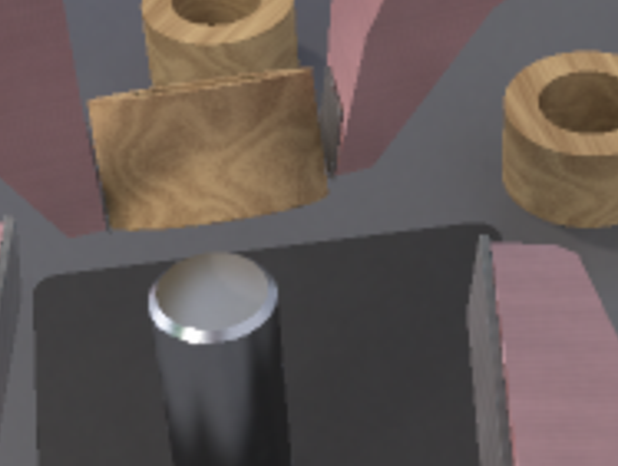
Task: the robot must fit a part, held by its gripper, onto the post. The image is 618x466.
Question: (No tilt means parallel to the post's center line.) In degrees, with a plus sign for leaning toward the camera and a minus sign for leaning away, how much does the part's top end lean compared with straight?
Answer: -35°
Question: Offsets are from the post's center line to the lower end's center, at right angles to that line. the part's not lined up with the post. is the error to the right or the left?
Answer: to the right
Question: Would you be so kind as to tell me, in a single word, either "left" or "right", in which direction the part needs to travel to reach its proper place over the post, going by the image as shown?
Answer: left
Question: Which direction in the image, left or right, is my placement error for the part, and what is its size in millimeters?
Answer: Right, 2 mm
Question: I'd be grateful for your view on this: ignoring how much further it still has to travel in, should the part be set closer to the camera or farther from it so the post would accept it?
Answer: closer
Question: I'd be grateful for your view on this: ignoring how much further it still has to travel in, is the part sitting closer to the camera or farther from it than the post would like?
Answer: farther
